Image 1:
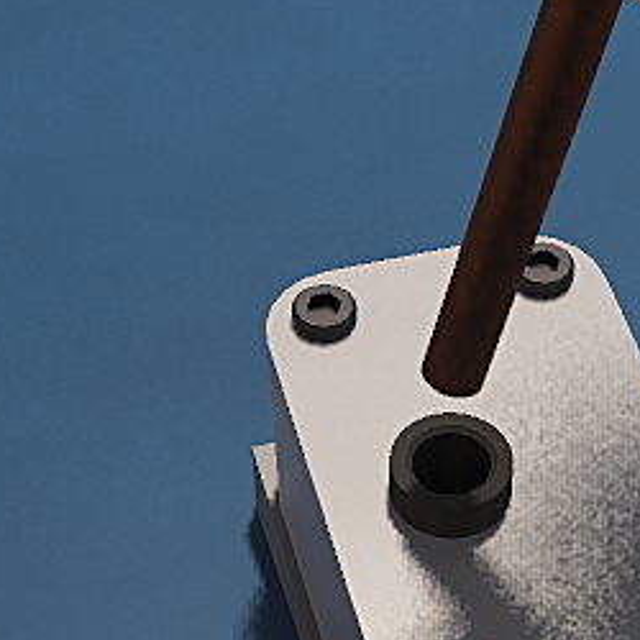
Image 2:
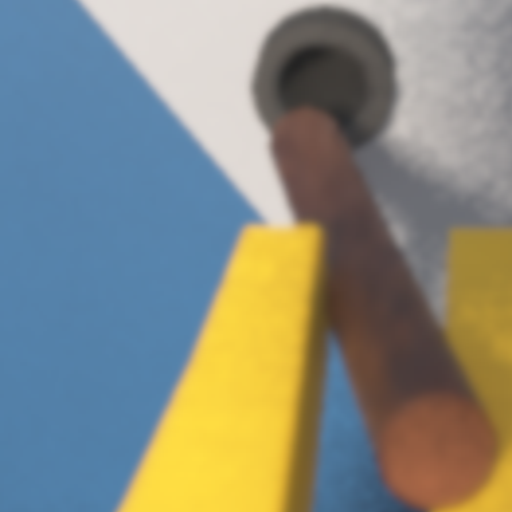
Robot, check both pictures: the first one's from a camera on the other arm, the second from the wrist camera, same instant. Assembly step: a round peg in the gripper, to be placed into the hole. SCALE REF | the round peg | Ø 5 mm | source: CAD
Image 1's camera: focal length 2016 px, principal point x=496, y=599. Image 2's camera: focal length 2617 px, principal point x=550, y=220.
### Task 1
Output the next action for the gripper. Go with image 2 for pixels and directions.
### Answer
Tilt the round peg's back end 7° left and 13° away from the camera, pivoting on its leading end. Then guide it straight in.
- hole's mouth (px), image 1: x=451, y=459
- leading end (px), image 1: x=451, y=378
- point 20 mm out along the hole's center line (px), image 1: x=458, y=288
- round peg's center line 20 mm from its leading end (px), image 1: x=522, y=171
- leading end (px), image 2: x=305, y=144
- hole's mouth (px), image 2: x=321, y=90
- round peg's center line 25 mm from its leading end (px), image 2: x=338, y=220
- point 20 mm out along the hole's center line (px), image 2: x=294, y=199
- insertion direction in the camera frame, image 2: [0.01, -0.39, 0.92]
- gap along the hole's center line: 10.1 mm
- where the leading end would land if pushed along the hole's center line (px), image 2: x=318, y=92
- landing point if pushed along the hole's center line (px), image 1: x=448, y=460
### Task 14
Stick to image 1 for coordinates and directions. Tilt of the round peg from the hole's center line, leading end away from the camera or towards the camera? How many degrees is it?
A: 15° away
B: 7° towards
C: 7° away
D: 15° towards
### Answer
B
